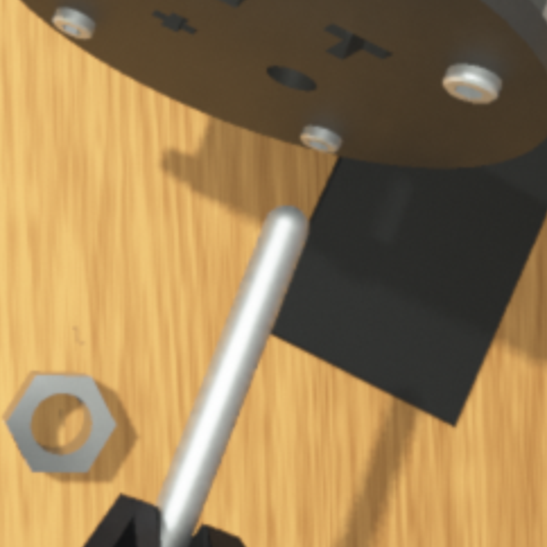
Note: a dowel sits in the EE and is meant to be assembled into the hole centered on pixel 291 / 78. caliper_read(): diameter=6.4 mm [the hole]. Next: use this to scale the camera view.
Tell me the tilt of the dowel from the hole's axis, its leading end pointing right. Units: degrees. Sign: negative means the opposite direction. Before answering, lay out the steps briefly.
Leading end at (294, 207)
30 mm back along its center line: (194, 466)
If it were straight, that would be at (194, 466)
The difference has a component of 0.2 px right
At about 9.45 px/mm, that's 0.2 / 9.45 = 0.0 mm
Its rear end leans asin(0.0 / 30) = 0° that way
Answer: 0
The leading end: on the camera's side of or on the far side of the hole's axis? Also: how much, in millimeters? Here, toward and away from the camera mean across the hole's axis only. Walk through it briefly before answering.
Leading end at (294, 207), hole at (291, 78)
Gap along the axis ≈ 16.5 mm
Pushed straight in, it lands at (346, 70)
Its miss has a component of 26.4 px towards the camera
Scale that way ≈ 3.05 px/mm
Offset = 26.4 / 3.05 = 8.7 mm
Answer: camera's side, 8.7 mm
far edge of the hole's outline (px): (288, 87)
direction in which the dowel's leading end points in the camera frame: [0.37, -0.93, 0.09]
